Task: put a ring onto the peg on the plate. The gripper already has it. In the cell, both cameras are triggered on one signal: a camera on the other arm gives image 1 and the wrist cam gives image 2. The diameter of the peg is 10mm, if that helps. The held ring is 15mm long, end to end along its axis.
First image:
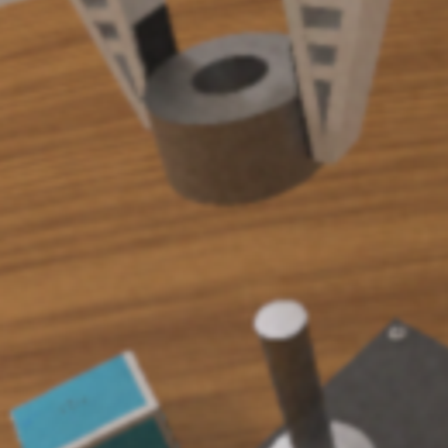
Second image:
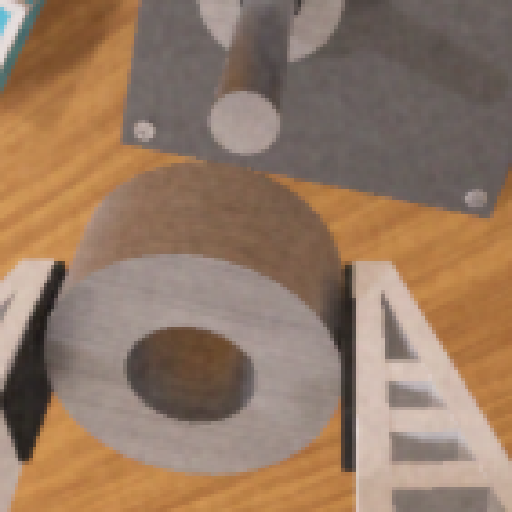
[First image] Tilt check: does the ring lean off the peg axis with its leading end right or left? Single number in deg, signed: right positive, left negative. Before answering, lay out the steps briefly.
Leading end at (248, 154)
10 mm back along its center line: (236, 103)
If it were straight, that would be at (236, 103)
The difference has a component of 0.0 px right
At about 6.37 px/mm, that's 0.0 / 6.37 = 0.0 mm
Its back end leans asin(0.0 / 10) = 0° that way
=> 0
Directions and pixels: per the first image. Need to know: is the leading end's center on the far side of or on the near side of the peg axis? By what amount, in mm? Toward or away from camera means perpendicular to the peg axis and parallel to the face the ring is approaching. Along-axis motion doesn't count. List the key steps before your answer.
The first image: leading end at (248, 154), peg at (280, 319)
The second image: leading end at (209, 275), peg at (244, 123)
Let g be the gap along the axis, d the offset away from the first image's camera, and s the offset to the right in the first image
s ≈ 1.3 mm
In the first image it looks 27.9 mm out along the axis: 0.71 g + 0.7 d = 27.9
In the second image it looks 16.3 mm out along the axis: 0.48 g - 0.52 d - 0.71 s = 16.3
Solving: g = 37.7 mm, d = 1.7 mm
=> Far side, 1.7 mm
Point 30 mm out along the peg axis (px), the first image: (250, 197)
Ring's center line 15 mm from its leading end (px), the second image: (191, 373)
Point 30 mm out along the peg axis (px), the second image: (219, 247)
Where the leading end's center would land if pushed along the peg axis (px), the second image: (243, 110)
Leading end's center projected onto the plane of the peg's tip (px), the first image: (285, 312)
